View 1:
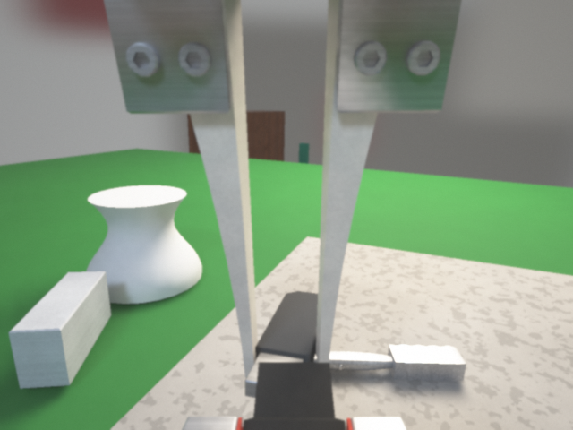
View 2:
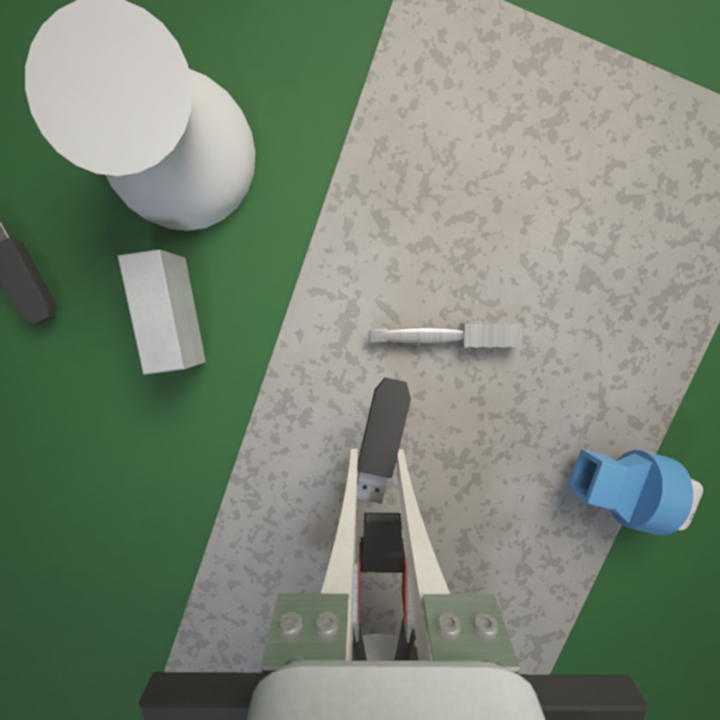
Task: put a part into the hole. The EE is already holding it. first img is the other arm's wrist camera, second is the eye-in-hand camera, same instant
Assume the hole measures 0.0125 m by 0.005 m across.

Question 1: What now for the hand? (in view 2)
Tilt the part's back end 12.3° left and 15.2° closer to the camera, pivoting on its tip. Shift the part 6 mm right and 9 mm closer to the camera. Then slide it straight in.

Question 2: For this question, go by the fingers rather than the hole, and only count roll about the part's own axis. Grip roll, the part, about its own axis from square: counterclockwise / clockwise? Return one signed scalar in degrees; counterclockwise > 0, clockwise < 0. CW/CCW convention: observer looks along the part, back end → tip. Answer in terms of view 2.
1.7
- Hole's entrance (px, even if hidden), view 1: (294, 373)
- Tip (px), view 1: (268, 393)
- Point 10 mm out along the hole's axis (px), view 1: (293, 338)
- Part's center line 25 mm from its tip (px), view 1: (292, 337)
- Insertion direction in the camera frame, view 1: [-0.01, 0.47, -0.88]
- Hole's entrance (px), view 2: (382, 518)
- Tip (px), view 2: (367, 499)
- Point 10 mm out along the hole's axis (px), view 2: (383, 497)
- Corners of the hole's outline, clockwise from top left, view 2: (366, 514), (397, 514), (398, 523), (366, 523)
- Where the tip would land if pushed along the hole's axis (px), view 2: (367, 502)
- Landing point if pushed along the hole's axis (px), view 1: (268, 400)
